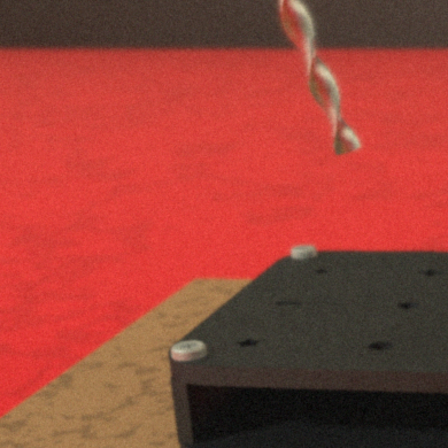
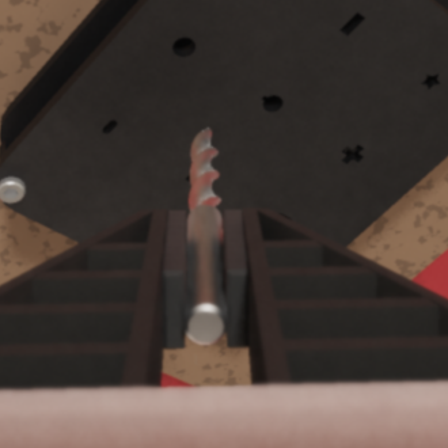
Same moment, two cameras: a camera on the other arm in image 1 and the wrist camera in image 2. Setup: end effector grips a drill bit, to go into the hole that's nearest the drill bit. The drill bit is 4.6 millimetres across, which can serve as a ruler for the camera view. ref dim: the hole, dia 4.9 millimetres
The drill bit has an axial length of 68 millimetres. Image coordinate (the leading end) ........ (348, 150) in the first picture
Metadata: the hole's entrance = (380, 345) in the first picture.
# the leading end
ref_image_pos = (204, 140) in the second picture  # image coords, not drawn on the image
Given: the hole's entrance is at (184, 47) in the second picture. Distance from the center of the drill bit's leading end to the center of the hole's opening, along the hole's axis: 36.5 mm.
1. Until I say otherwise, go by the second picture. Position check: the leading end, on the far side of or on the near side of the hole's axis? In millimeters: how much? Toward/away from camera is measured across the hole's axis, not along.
Near side, 4 mm
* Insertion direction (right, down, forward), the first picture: [0.04, 0.94, 0.34]
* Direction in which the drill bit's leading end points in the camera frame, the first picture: [0.30, 0.76, 0.58]
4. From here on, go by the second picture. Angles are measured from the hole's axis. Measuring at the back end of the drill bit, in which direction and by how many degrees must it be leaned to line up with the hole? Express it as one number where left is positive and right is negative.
-3°
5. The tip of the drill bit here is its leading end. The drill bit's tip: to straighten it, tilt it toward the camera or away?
Toward, by 23°.
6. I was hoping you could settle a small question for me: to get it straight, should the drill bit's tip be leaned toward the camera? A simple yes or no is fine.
Yes
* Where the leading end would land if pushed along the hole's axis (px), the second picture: (182, 30)
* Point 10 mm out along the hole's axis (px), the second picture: (189, 74)
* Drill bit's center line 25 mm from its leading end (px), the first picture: (293, 13)
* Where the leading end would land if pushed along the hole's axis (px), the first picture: (360, 350)
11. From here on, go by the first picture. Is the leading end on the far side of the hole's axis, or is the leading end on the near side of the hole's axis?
Near side
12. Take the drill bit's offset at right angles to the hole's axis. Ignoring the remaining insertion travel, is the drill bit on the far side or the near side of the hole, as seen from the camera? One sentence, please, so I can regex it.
It is on the near side.
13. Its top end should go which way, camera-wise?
Away from the camera.
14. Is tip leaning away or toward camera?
away
